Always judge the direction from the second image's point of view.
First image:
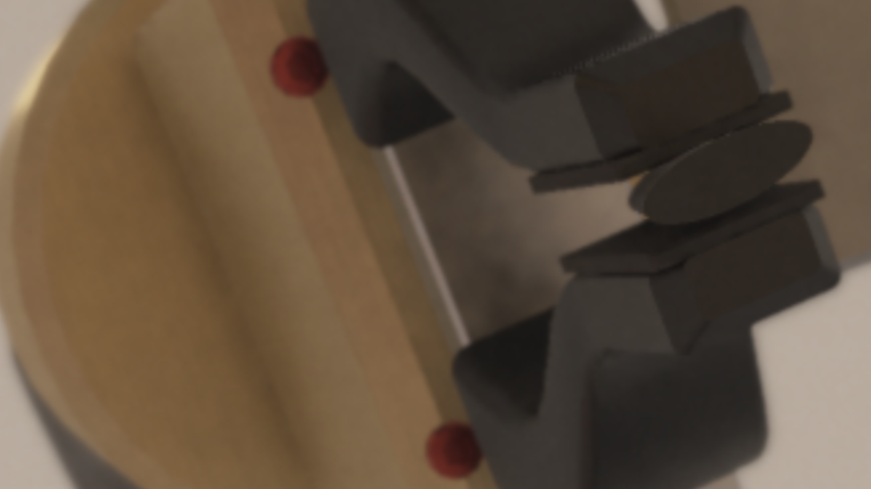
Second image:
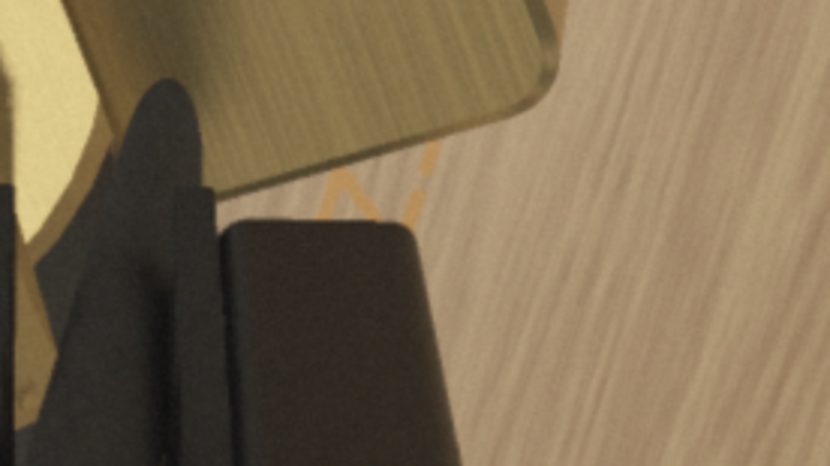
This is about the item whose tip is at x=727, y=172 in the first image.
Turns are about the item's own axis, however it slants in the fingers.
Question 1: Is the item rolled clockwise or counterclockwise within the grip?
clockwise
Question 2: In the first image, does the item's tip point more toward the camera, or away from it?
toward
